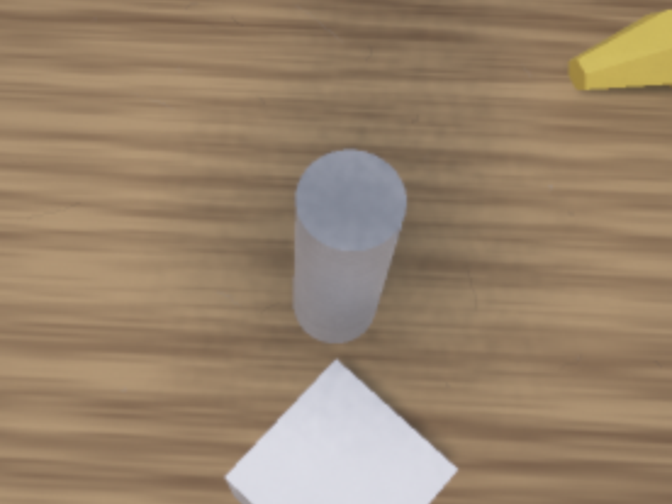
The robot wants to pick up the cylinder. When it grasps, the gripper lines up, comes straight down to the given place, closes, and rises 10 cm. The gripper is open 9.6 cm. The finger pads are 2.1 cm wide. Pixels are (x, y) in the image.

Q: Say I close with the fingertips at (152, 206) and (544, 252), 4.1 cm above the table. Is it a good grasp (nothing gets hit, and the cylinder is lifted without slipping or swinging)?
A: Yes
